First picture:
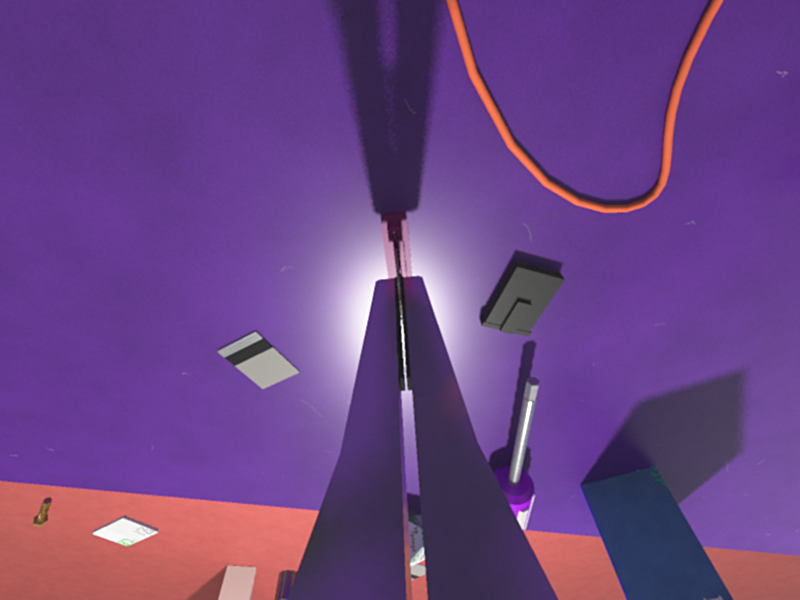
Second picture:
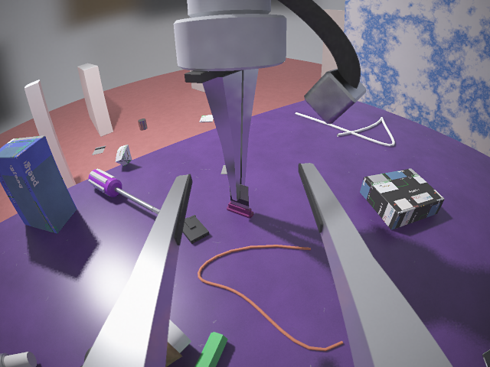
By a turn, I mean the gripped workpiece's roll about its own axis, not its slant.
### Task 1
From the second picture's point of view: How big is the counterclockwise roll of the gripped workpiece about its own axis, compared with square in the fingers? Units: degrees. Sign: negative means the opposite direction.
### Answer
0
